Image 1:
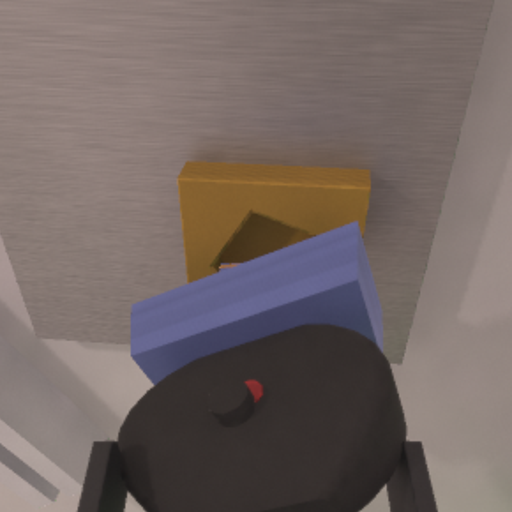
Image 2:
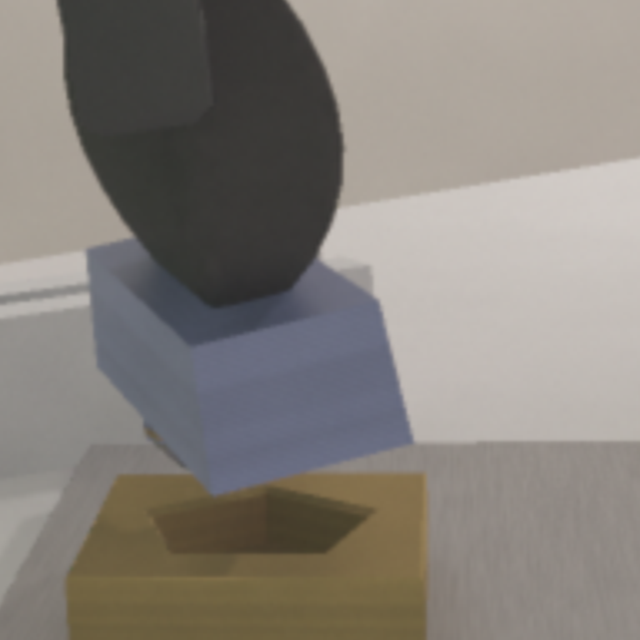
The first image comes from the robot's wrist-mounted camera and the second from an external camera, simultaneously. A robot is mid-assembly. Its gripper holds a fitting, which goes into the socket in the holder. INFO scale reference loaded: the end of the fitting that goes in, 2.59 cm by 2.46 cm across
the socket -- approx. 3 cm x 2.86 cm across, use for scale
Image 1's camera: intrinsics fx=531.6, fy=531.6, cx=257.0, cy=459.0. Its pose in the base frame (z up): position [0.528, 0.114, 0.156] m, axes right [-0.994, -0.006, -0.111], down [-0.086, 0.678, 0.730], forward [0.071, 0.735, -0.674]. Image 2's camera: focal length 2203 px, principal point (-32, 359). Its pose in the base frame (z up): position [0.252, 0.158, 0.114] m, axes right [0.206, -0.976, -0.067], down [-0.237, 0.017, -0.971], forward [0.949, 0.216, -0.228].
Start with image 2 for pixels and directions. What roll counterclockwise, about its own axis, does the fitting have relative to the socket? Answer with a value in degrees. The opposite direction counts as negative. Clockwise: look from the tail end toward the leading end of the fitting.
22
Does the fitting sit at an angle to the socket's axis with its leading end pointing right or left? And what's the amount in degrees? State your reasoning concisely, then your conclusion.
Leading end at (251, 457)
30 mm back along its center line: (216, 249)
If it were straight, that would be at (242, 241)
The difference has a component of 26.5 px left
At about 7.62 px/mm, that's 26.5 / 7.62 = 3.5 mm
Its tail end leans asin(3.5 / 30) = 7° that way, so its leading end points right
=> right, 7 deg
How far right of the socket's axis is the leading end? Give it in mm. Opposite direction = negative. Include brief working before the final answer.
Leading end at (251, 457), socket at (256, 521)
Gap along the axis ≈ 8.3 mm
Pushed straight in, it lands at (253, 515)
Its miss has a component of 2.3 px left
Scale that way ≈ 7.41 px/mm
Offset = 2.3 / 7.41 = 0.3 mm
=> -0.3
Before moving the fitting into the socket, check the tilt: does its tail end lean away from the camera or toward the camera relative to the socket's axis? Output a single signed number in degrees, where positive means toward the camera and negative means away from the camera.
6
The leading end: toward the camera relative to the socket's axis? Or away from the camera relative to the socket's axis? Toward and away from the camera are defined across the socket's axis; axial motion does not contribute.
away
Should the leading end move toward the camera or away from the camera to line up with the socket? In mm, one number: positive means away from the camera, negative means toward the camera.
-2.6
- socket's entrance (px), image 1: (270, 271)
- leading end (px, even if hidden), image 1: (257, 288)
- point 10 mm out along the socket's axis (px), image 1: (266, 290)
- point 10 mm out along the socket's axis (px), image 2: (253, 450)
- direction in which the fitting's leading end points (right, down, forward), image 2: [0.19, 0.93, 0.31]
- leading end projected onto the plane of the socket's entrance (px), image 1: (261, 272)
